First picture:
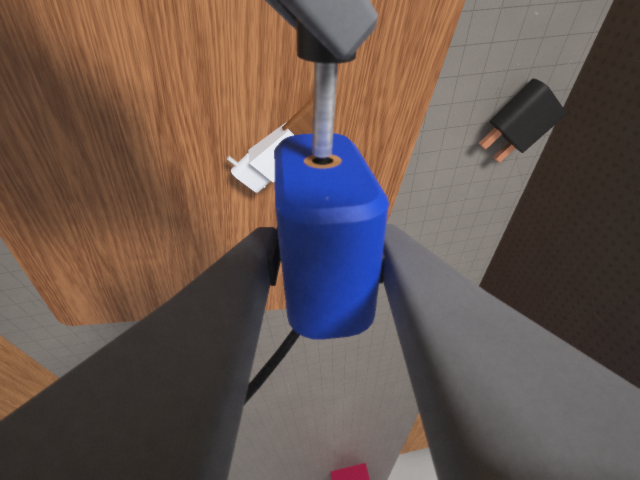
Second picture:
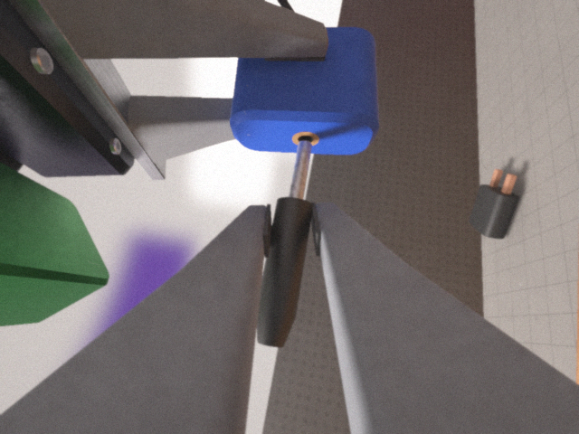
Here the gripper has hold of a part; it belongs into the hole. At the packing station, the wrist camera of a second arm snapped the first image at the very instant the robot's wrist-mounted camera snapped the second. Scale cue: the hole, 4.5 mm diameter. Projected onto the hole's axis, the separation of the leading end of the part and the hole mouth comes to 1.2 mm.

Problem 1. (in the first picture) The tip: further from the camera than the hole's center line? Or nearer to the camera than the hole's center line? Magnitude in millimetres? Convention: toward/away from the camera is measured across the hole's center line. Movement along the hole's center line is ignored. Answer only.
0.0 mm
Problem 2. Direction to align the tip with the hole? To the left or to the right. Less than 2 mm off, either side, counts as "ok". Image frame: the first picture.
ok
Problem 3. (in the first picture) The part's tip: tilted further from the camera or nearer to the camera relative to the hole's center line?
Further
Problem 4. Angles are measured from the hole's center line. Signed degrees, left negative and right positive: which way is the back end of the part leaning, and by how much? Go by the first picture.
+3°
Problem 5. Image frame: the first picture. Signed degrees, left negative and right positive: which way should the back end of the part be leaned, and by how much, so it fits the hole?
-3°
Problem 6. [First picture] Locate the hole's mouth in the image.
(322, 160)
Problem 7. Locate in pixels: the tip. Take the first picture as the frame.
(321, 155)
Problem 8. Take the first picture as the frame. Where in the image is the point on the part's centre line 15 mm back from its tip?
(325, 75)
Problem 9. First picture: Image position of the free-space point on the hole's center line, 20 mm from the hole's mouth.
(321, 47)
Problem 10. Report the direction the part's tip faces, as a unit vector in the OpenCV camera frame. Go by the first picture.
[-0.04, 0.74, 0.67]
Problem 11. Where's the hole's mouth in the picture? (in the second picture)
(305, 139)
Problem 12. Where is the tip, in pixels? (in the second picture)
(305, 142)
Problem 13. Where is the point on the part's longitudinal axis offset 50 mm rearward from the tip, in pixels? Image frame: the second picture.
(272, 330)
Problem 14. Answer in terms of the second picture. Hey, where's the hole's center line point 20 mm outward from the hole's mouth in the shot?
(303, 206)
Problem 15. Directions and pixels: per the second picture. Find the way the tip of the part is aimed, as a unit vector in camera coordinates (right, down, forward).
[0.17, -0.95, 0.25]
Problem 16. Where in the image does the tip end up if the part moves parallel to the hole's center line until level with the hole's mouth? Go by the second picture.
(305, 139)
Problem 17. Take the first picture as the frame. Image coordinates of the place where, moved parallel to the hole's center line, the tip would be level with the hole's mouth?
(321, 160)
